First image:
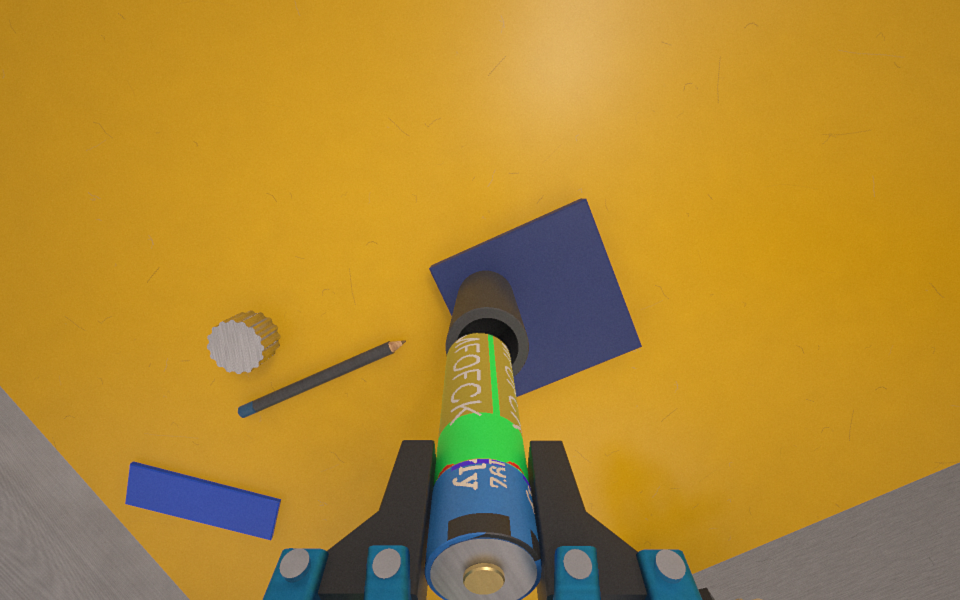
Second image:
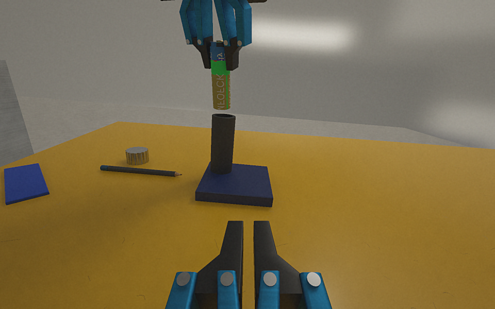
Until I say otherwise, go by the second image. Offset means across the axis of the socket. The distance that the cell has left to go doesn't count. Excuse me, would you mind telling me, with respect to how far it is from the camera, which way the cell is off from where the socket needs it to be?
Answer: Too far from the camera

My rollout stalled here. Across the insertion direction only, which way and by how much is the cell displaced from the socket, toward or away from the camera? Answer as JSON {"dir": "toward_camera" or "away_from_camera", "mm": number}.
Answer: {"dir": "away_from_camera", "mm": 1}

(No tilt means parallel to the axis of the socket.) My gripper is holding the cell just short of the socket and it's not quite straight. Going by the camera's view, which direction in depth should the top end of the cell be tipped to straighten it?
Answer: Away from the camera

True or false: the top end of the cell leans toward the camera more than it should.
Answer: True

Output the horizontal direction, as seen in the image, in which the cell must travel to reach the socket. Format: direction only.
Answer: right

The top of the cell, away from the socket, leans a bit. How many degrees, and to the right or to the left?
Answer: 4.3° to the left

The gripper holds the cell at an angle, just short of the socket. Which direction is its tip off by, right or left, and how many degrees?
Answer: Right, 4.3 degrees

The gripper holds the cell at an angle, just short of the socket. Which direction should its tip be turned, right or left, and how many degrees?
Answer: Left, 4.3 degrees
